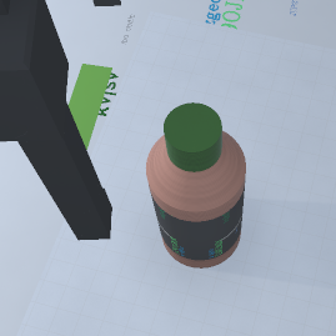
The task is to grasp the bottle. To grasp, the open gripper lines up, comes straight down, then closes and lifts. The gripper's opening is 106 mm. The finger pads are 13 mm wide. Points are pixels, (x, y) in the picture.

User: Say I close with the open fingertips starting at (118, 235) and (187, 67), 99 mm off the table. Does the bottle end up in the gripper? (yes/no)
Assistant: no
